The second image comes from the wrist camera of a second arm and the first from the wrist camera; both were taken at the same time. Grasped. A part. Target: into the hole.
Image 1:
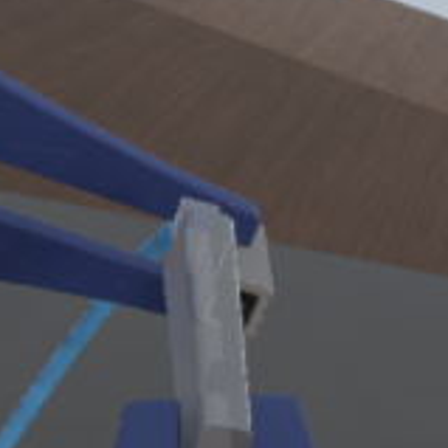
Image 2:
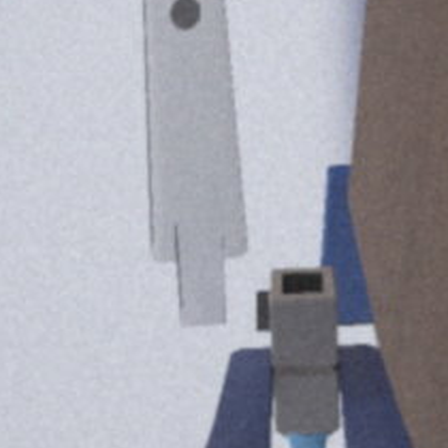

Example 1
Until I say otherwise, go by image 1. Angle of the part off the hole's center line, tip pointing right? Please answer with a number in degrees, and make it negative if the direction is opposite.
-2
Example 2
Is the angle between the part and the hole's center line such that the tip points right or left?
left
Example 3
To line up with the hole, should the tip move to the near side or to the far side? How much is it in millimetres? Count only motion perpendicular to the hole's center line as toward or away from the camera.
far side, 17.1 mm
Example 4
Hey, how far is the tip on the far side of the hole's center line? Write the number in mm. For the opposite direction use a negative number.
-17.1
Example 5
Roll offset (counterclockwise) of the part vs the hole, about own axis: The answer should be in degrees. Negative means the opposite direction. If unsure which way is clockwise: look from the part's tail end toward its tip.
5
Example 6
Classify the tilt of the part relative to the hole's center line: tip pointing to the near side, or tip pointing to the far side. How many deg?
near side, 1°
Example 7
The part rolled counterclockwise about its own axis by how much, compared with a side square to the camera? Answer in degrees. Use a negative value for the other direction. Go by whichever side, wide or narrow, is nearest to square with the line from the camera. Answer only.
-21
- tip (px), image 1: (195,218)
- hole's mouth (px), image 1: (234,306)
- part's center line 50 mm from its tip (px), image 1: (214,423)
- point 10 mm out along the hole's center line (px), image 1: (237,340)
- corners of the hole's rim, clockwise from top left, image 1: (223,283), (260,296), (245,328), (209,316)
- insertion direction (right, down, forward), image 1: [-0.01, -0.28, 0.96]
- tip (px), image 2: (203,314)
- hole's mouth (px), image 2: (302,282)
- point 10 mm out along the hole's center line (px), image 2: (300,221)
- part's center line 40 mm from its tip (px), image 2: (185,22)
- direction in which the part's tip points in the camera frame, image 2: [0.03, 0.97, 0.24]
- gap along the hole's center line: 2.6 mm
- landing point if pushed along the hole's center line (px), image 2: (205,331)
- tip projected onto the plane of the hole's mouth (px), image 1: (195,210)
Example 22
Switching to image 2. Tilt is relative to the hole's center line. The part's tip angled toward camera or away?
toward
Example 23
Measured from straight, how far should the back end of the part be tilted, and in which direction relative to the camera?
2°, toward the camera
